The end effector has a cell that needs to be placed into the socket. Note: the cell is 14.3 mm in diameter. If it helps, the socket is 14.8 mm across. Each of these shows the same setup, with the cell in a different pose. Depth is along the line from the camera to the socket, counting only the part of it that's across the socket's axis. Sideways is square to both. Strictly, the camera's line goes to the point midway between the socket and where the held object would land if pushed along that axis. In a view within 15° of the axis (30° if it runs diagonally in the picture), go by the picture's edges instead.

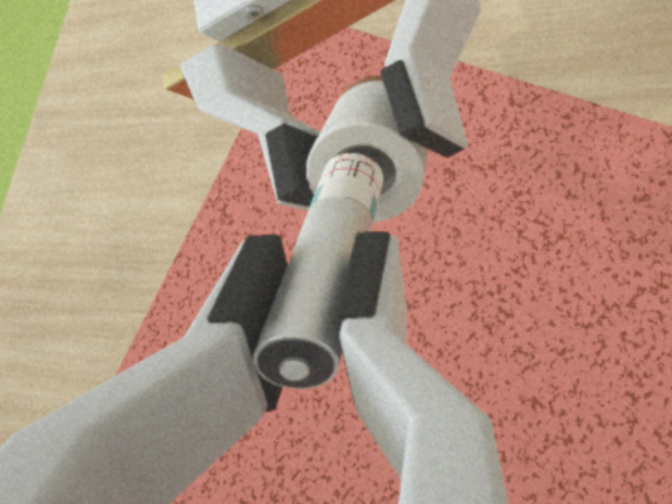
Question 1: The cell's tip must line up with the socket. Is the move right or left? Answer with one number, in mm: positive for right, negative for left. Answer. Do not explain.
2.6
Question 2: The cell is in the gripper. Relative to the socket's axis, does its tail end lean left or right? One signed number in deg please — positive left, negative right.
-2
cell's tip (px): [353, 176]
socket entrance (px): [365, 175]

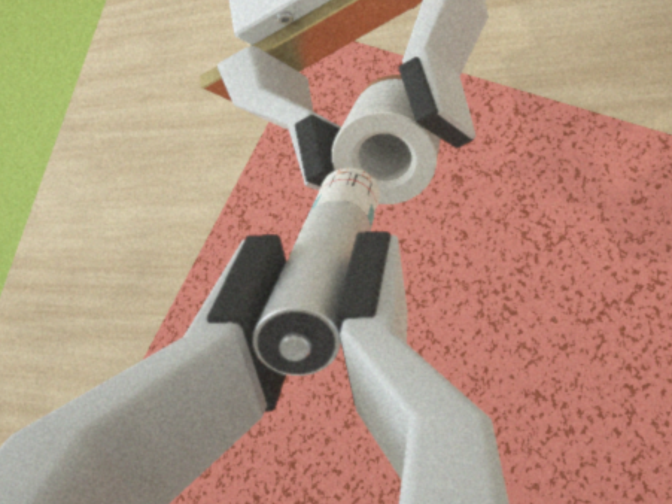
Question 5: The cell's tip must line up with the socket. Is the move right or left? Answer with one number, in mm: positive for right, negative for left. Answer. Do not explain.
5.0
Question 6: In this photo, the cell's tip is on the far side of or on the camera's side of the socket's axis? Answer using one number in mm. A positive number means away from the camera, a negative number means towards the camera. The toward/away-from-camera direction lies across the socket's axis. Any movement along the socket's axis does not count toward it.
2.8
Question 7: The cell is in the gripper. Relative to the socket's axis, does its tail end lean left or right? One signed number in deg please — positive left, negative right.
-2
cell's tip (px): [350, 192]
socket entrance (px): [384, 160]

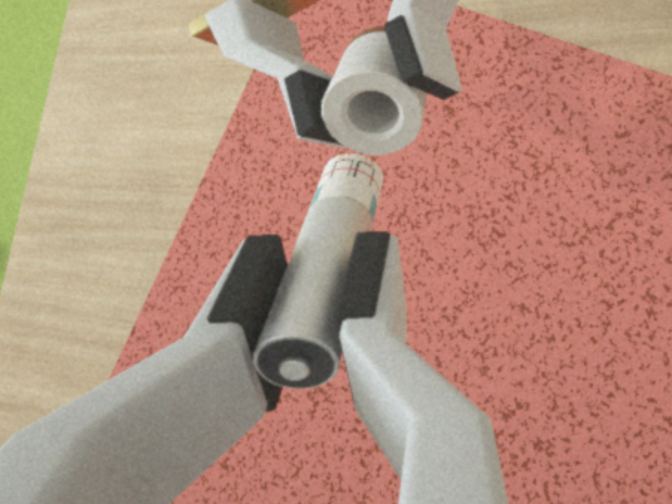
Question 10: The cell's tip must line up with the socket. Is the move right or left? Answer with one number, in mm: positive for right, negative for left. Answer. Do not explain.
0.0
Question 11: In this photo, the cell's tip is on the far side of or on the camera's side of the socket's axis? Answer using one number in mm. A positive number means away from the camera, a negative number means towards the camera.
0.0
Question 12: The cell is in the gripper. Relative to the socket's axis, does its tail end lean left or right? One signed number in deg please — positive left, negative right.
0
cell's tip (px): [353, 176]
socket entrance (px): [372, 115]

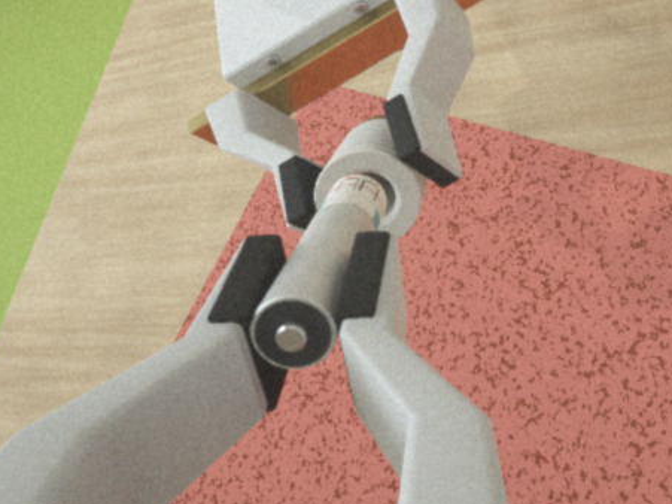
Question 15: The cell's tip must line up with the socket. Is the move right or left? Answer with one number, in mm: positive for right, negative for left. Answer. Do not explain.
2.1
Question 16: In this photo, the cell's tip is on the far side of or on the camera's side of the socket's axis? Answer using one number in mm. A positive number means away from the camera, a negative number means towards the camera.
-4.5
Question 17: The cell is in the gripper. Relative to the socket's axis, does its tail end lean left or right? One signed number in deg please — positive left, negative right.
0
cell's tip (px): [358, 200]
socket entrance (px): [367, 199]

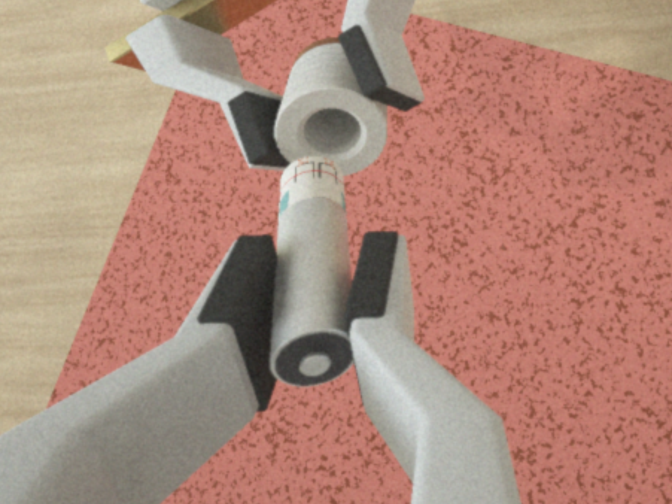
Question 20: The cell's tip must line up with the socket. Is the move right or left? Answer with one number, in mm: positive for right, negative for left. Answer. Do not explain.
3.1
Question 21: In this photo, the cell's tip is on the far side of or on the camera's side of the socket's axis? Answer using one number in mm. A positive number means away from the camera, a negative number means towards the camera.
3.4
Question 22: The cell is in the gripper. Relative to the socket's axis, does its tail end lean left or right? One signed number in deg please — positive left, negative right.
-6
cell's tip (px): [312, 179]
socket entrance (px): [332, 134]

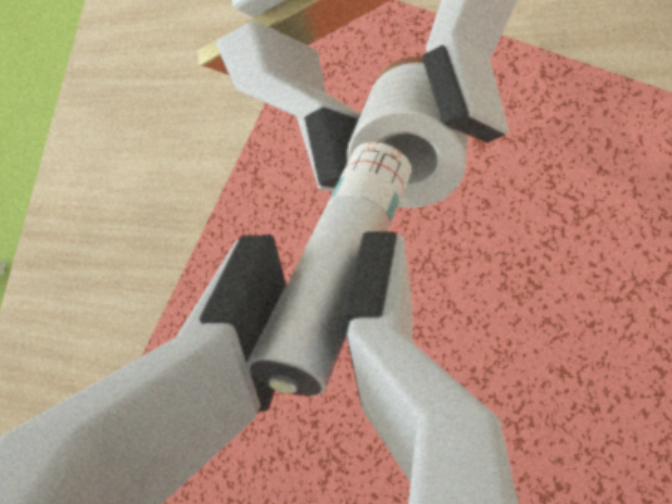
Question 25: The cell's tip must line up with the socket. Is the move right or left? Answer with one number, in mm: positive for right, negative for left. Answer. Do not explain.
5.5
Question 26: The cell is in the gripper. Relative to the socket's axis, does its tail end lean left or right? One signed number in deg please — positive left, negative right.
6
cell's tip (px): [382, 162]
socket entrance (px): [406, 162]

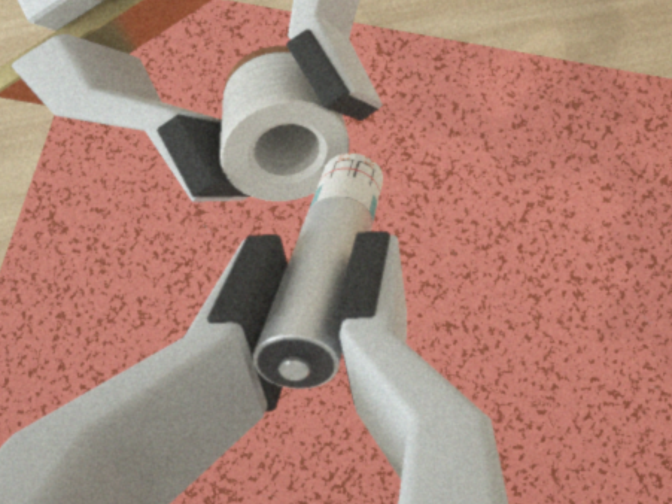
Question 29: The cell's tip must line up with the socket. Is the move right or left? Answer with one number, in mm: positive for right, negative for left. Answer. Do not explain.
-13.7
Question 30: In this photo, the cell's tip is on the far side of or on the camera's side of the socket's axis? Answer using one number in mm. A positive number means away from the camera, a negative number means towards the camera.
7.7
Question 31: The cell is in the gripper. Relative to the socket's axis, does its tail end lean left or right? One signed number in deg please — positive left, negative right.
20
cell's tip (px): [353, 176]
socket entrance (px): [288, 153]

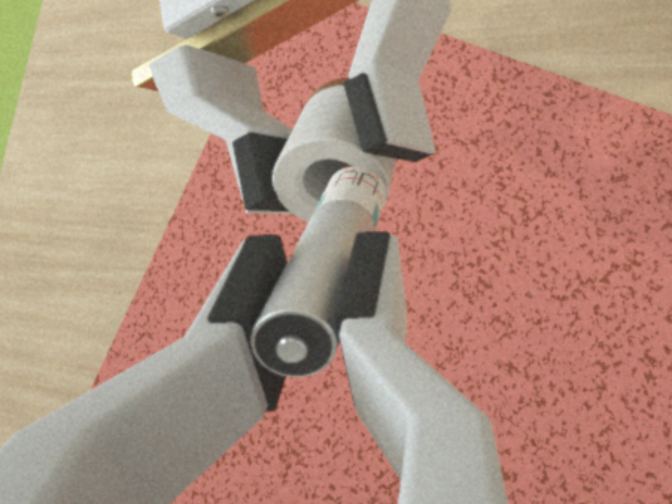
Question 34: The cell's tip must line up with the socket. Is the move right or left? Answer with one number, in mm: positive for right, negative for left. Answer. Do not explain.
-6.5
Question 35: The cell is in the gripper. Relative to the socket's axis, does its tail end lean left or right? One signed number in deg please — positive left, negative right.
4
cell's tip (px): [357, 191]
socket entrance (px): [331, 186]
